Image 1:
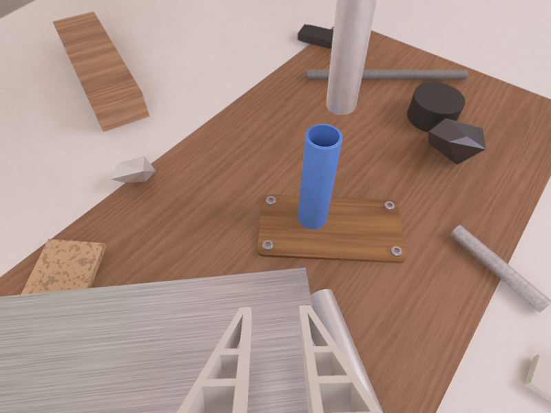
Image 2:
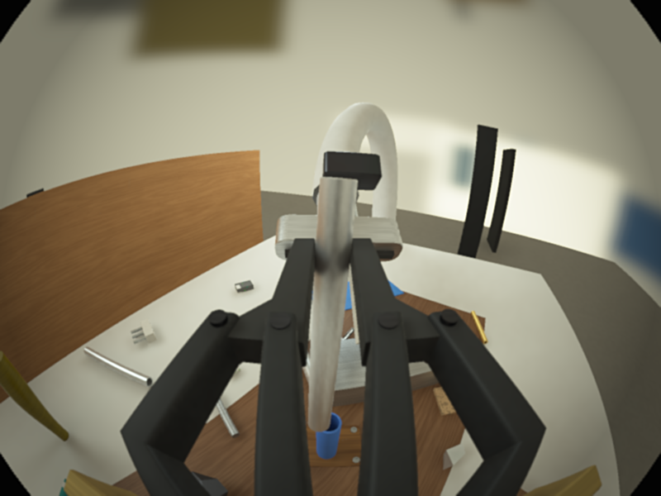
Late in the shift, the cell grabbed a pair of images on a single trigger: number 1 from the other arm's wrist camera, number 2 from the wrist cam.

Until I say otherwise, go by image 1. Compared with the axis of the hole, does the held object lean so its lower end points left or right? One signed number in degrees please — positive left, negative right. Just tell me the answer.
-1.2

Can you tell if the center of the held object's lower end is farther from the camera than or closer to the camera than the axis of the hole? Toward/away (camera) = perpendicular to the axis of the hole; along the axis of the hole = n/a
Farther

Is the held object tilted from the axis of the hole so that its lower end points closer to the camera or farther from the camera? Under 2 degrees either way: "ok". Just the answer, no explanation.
Farther

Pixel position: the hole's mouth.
(323,135)

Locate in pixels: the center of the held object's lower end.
(341,103)

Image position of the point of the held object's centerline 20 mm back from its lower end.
(346,67)

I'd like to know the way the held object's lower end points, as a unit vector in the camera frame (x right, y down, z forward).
[0.04, 0.49, 0.87]

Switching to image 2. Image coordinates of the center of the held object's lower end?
(318,423)

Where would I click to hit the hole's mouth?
(328,422)

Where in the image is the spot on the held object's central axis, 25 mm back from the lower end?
(320,399)

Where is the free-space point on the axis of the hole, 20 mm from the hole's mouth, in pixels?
(329,409)

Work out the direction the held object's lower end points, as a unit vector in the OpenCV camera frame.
[-0.07, 0.96, 0.27]

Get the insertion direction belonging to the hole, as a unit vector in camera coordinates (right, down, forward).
[-0.03, 0.92, 0.40]

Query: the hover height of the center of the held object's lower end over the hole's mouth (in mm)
12.8

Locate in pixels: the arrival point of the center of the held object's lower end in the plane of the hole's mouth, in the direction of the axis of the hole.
(318,431)

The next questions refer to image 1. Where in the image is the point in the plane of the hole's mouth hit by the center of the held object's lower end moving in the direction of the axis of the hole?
(337,126)

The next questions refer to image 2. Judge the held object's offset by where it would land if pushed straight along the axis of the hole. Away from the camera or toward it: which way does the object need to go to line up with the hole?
away

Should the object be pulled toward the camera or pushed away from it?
pushed
